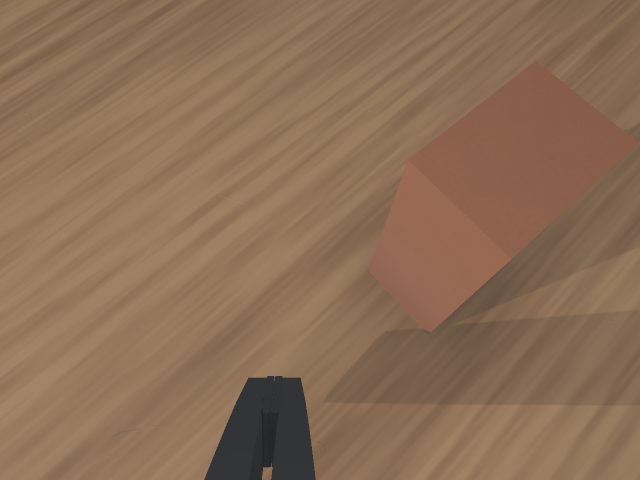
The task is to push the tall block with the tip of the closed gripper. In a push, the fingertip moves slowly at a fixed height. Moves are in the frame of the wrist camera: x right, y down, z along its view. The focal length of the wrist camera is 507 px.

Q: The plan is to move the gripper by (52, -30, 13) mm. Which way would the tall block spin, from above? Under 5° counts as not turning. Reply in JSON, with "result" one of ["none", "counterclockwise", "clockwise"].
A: {"result": "counterclockwise"}
